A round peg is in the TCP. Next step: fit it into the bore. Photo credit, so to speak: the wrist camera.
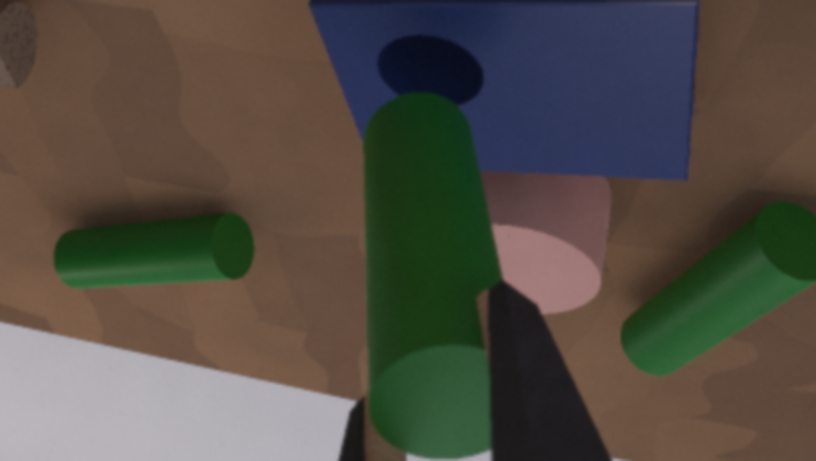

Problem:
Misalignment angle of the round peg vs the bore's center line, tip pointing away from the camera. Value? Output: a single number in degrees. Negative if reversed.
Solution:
+26.9
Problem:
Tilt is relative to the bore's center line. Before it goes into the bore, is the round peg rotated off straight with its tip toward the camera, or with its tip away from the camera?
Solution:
It's rotated with its tip away from the camera.
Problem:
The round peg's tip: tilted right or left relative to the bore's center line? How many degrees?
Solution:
Left, 10.1°
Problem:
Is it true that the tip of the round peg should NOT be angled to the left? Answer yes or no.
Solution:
yes
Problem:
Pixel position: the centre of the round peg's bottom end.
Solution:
[417, 141]
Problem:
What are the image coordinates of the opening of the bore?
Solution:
[430, 72]
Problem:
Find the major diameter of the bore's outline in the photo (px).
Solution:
109 px
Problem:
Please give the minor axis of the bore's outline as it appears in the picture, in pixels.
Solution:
70 px
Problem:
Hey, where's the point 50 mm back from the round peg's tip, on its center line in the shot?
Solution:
[437, 310]
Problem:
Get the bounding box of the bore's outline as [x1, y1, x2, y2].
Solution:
[377, 35, 484, 107]
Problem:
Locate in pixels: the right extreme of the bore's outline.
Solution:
[482, 86]
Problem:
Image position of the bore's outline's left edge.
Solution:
[377, 59]
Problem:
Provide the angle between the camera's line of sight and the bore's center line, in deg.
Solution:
50.6°
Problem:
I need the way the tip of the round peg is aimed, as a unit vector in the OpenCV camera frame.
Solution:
[-0.01, -0.57, 0.82]
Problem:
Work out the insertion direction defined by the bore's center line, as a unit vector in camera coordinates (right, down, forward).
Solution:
[0.23, -0.84, 0.49]
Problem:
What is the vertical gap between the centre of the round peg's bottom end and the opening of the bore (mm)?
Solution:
16.3 mm
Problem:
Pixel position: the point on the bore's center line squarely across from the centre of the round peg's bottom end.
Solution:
[413, 138]
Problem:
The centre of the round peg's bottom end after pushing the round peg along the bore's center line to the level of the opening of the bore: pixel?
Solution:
[434, 76]
